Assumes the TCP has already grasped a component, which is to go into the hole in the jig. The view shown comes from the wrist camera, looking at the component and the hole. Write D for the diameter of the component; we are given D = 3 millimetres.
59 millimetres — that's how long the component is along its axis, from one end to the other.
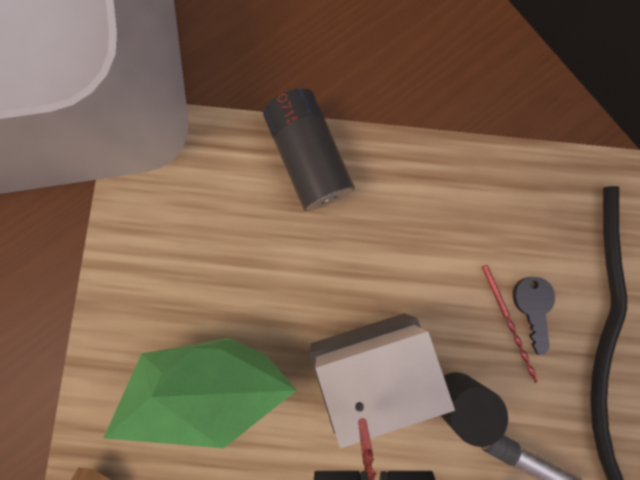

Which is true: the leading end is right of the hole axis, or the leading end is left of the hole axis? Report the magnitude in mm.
Left, 0.6 mm

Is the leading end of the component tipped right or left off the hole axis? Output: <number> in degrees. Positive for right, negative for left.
3

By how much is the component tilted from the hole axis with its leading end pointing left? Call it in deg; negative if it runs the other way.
-3

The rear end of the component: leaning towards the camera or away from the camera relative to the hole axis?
Towards

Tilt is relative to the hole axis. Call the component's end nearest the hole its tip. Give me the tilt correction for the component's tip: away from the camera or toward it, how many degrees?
Toward the camera, 3°

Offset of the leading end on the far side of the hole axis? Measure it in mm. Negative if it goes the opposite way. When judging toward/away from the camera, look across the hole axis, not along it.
1.6
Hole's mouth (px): [359, 407]
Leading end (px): [362, 422]
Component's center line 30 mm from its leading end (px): [368, 461]
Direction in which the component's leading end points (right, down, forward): [0.06, 0.14, 0.99]
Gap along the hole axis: 9.9 mm
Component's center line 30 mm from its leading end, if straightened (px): [375, 465]
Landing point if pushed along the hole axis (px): [359, 412]
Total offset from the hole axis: 1.7 mm
